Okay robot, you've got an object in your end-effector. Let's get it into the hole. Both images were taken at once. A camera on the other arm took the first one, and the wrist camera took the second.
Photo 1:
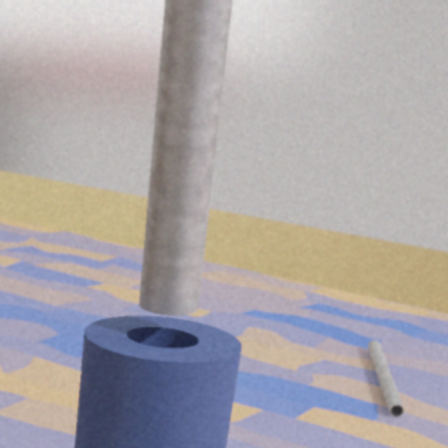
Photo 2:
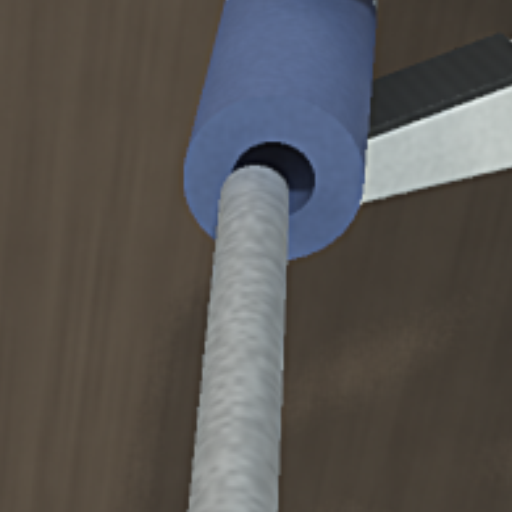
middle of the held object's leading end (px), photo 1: (168, 306)
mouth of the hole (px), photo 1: (162, 337)
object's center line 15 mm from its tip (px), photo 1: (187, 117)
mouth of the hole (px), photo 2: (273, 180)
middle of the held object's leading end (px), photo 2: (254, 196)
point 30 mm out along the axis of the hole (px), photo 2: (237, 397)
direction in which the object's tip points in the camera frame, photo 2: [0.12, -0.58, 0.81]
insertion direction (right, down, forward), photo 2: [0.17, -0.57, 0.80]
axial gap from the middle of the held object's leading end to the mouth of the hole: 2 mm
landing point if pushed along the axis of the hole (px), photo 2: (257, 182)
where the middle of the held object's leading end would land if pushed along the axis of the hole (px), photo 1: (165, 333)
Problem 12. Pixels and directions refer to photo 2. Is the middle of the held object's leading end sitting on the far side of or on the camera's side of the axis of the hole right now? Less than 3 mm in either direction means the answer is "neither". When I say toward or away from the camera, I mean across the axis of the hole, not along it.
neither
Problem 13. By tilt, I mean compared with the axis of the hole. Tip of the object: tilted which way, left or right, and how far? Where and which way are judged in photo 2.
3° to the left
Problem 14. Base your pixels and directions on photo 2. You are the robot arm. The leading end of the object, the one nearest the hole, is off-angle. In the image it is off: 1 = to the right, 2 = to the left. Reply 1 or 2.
2
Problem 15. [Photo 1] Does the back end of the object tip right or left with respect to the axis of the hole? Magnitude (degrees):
left, 1 degree
